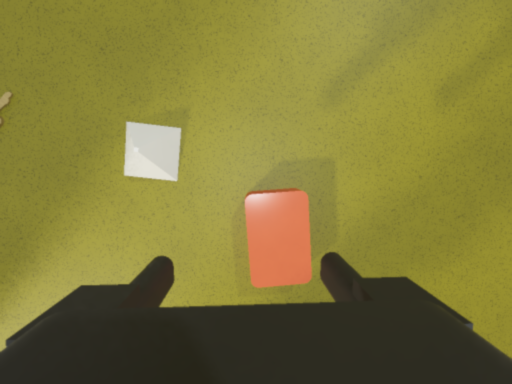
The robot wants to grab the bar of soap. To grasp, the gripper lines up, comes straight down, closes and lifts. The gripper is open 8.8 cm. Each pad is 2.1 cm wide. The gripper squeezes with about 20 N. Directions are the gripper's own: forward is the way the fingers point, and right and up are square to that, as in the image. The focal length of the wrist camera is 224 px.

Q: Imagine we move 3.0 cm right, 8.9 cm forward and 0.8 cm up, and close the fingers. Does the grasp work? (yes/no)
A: yes

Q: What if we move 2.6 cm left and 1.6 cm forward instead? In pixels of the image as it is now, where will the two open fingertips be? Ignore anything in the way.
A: (142, 261) and (274, 258)

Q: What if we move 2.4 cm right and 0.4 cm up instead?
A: (215, 265) and (359, 261)
